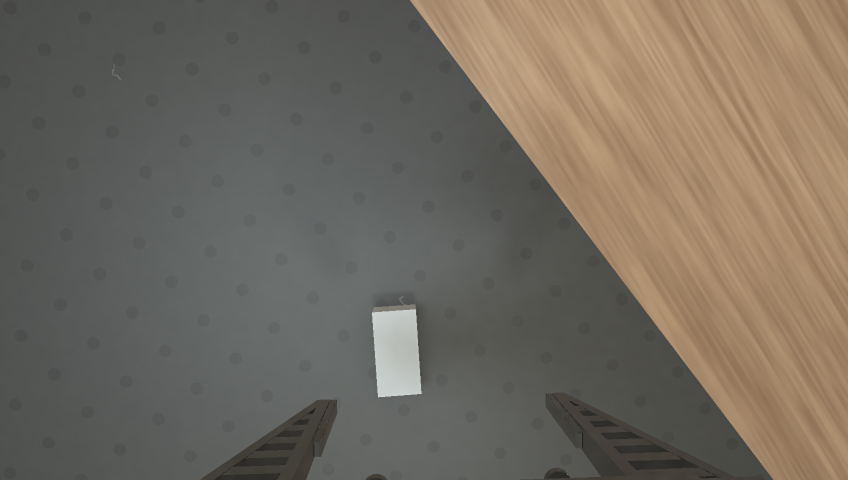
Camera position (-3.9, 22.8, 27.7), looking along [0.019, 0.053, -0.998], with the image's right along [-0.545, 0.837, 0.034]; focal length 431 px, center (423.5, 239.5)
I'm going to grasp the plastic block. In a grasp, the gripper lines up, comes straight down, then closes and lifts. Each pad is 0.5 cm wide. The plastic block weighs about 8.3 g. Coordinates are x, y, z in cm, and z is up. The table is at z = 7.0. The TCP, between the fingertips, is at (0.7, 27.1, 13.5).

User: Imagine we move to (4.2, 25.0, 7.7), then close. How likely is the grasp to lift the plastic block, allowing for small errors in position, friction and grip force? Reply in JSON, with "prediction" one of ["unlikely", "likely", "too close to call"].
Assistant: {"prediction": "unlikely"}

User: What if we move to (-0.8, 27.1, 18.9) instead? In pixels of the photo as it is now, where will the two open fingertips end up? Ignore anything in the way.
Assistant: (333, 458) and (662, 446)

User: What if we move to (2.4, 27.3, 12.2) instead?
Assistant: (323, 431) and (512, 425)

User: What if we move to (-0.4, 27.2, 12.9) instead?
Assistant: (359, 374) and (558, 369)

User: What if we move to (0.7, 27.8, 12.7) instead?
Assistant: (358, 407) and (554, 401)
